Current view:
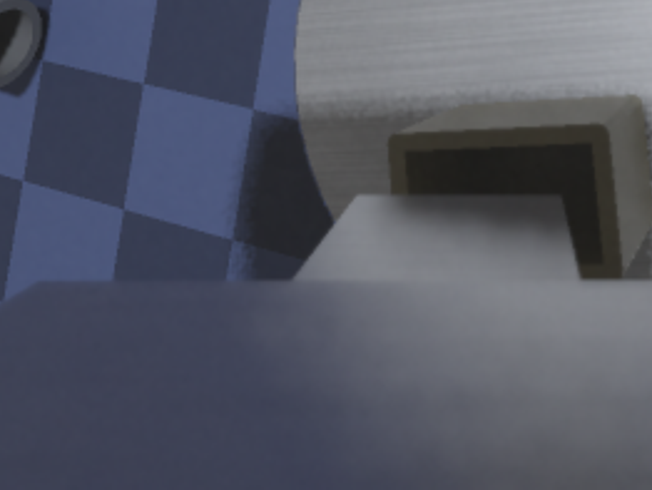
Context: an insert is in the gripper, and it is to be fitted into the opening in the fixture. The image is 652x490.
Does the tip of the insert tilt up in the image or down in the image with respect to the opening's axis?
Down
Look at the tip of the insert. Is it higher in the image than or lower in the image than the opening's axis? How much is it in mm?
Lower, 3 mm
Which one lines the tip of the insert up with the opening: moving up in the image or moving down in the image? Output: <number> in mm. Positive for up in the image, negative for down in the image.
3
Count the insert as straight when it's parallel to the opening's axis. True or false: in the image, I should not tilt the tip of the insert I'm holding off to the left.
True
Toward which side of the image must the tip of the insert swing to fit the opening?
Right
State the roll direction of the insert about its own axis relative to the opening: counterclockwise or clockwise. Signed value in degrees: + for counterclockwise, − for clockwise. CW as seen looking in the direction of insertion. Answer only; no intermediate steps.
-5
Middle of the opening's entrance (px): [500, 205]
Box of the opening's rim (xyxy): [404, 142, 603, 265]
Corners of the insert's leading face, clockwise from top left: [356, 195], [561, 195], [561, 316], [354, 316]
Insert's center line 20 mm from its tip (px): [442, 333]
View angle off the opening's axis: 22 degrees
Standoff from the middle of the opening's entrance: 6 mm
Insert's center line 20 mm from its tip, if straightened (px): [364, 337]
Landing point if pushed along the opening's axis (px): [479, 237]
